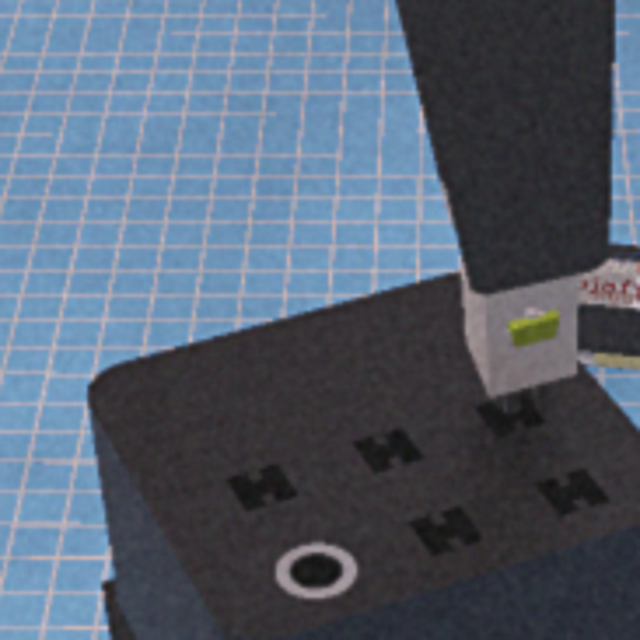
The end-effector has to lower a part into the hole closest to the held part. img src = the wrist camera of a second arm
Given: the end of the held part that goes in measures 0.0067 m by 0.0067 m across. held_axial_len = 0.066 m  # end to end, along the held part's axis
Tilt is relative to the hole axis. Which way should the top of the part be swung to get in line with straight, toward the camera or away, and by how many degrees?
Away from the camera, 10.9°

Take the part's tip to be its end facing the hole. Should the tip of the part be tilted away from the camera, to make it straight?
No

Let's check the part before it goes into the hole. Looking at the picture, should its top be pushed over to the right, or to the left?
Right

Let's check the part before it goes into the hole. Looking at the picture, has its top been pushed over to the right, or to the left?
Left

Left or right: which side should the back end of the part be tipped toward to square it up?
Right

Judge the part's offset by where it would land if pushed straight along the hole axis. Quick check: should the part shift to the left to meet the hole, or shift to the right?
It should shift to the left.

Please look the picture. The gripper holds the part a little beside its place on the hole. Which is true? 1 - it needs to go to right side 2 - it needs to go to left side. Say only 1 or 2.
2

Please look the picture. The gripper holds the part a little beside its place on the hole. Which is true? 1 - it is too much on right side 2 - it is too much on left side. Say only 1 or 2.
1

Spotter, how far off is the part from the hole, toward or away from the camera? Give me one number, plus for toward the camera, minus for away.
-3.8 mm

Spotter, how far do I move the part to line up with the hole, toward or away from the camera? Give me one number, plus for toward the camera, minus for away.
+3.8 mm
